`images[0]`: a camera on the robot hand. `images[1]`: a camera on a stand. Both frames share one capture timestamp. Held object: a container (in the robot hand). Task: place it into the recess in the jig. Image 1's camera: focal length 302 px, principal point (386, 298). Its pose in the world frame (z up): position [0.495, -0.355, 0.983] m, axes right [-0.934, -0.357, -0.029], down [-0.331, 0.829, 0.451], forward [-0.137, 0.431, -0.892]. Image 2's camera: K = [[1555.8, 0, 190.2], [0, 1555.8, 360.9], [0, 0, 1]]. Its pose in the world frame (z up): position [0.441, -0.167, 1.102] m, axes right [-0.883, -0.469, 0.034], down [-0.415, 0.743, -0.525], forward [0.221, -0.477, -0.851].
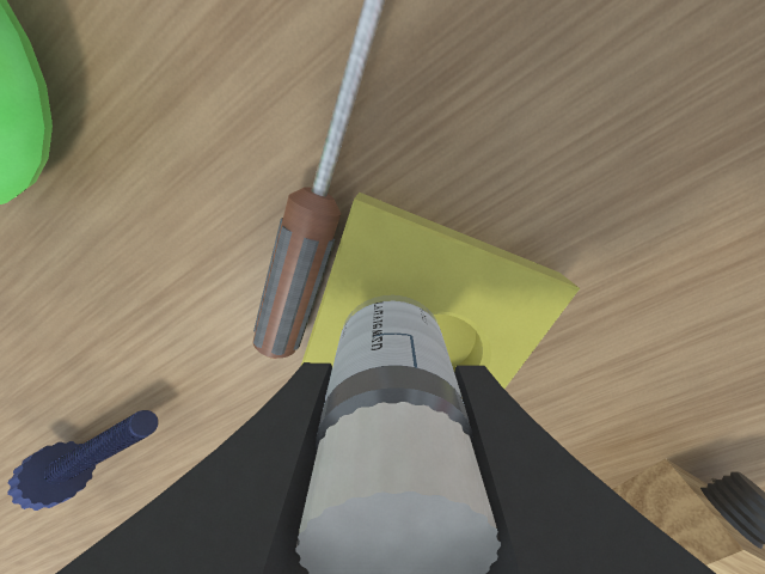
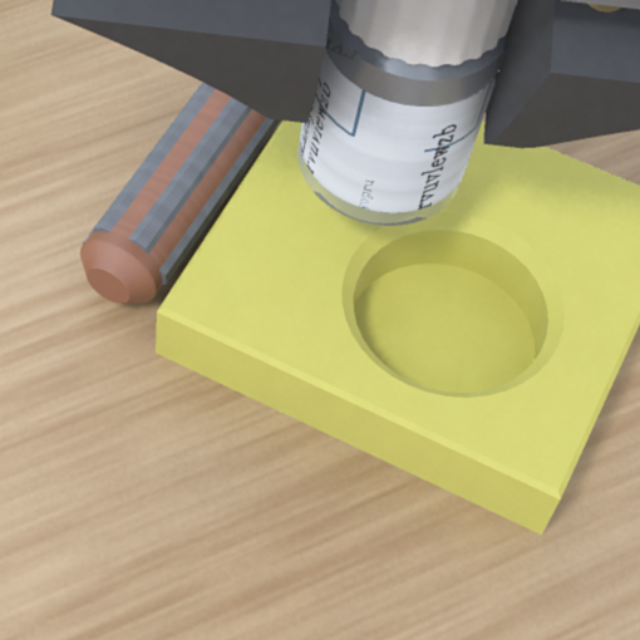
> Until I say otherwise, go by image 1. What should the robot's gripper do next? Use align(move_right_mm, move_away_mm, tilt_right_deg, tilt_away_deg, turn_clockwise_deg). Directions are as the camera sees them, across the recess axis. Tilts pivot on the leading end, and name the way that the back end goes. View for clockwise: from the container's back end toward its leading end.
align(11.8, 16.9, -2, 1, 0)
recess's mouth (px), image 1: (435, 359)
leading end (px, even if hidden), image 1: (390, 335)
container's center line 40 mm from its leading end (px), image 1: (396, 495)
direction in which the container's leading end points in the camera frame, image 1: [-0.01, -0.43, 0.90]
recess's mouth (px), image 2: (453, 301)
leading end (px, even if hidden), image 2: (377, 168)
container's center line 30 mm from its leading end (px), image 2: (416, 25)
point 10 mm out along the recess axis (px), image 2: (465, 263)
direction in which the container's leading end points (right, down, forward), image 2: [-0.07, 0.54, 0.84]
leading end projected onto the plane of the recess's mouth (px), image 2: (368, 210)
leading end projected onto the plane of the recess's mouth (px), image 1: (391, 315)
